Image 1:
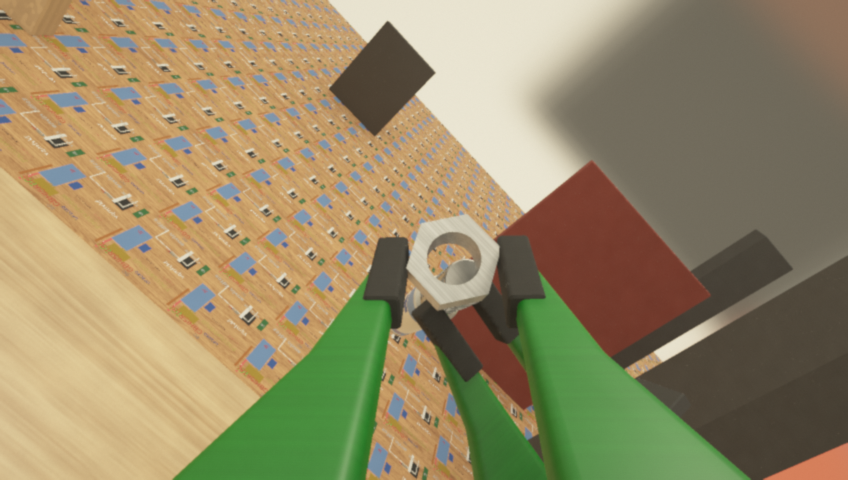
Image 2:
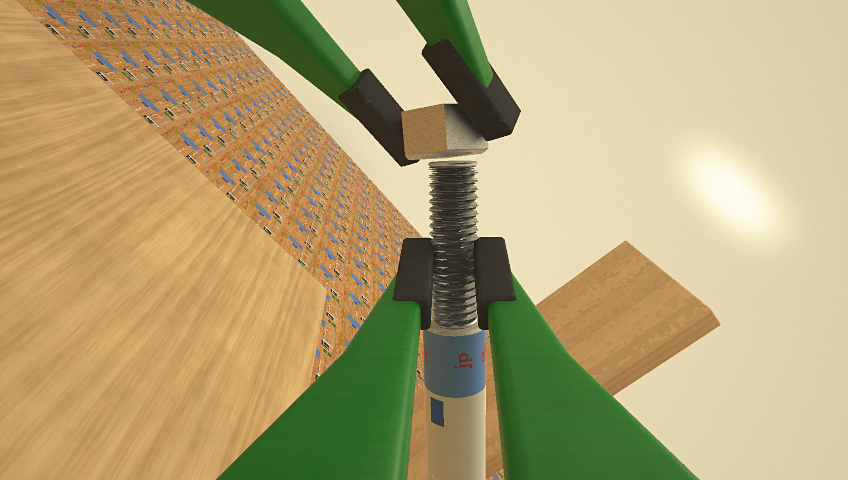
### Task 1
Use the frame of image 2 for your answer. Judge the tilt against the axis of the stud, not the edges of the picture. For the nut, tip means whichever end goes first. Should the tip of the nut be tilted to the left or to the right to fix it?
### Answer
The tip should be tilted to the left.
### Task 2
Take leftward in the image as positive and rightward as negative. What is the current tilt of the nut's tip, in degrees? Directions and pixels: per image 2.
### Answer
-4.0°
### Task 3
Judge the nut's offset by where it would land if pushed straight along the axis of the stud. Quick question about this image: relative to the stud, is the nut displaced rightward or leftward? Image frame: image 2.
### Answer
It's displaced leftward.
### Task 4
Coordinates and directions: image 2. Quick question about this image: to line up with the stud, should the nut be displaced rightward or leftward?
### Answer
It should be displaced rightward.
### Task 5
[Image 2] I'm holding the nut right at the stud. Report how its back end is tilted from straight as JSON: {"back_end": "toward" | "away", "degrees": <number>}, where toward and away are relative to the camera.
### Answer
{"back_end": "away", "degrees": 6.6}
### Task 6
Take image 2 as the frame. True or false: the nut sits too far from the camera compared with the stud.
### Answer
True
